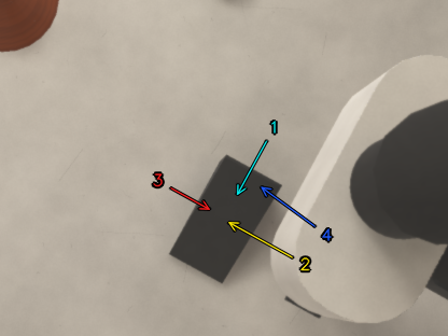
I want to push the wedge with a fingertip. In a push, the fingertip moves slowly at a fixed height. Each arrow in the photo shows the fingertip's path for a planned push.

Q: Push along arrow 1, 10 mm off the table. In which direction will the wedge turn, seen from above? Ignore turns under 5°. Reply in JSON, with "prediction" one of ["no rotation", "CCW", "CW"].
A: {"prediction": "no rotation"}
